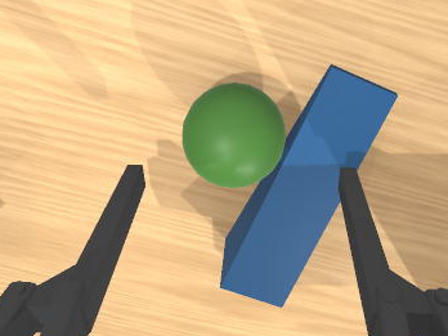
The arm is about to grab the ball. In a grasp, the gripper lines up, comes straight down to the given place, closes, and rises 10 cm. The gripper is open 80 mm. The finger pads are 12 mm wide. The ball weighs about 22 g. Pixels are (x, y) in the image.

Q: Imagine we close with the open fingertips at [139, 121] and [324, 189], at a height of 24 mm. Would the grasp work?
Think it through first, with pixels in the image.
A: Way in: clear.
The fingers overlap it by 17 mm from their tips.
Width at the pads: 39 mm
Once gripped, the pads press on it about 10° from head-on.
Weight: about 22 g
Center of mass: [234, 134], 7 mm horizontally from the middle of where it's gripped
The pads can hold that.
Answer: Yes.
